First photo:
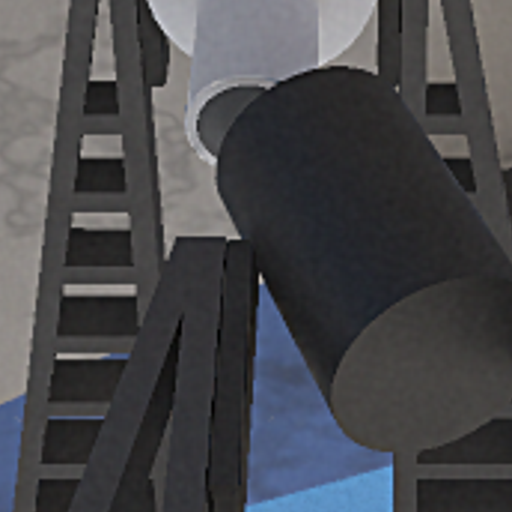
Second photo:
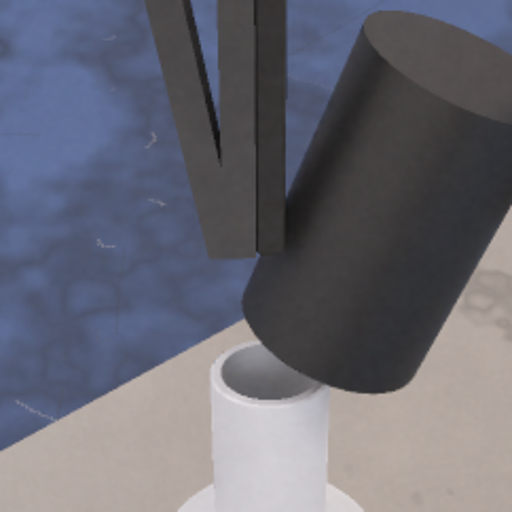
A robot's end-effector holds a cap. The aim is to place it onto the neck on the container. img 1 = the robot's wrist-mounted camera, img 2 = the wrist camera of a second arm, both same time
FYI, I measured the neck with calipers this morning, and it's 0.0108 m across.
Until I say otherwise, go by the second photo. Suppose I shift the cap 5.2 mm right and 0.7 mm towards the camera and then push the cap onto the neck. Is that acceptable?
No. That move goes the wrong way. Tilt the cap's back end 22° left, pivoting on its leading end. Move the cap 5.2 mm left and 0.7 mm towards the camera. Then slide it straight on.
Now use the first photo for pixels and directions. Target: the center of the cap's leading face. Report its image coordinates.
(312,150)
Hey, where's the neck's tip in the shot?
(250,127)
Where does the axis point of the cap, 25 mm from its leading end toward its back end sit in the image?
(435,359)
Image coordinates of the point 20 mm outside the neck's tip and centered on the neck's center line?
(238,298)
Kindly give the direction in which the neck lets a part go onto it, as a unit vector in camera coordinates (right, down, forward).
[0.00, -0.64, 0.77]
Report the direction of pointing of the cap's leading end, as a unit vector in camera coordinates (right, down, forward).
[-0.37, -0.59, 0.72]
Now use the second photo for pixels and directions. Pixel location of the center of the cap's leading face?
(328,334)
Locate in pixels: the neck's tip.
(270,371)
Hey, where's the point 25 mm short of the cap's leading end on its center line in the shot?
(458,77)
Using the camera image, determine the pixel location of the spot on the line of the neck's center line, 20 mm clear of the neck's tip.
(269,164)
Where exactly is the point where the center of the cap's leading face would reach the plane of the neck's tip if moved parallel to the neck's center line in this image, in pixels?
(327,367)
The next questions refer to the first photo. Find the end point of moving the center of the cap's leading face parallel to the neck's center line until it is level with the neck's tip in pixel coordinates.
(313,122)
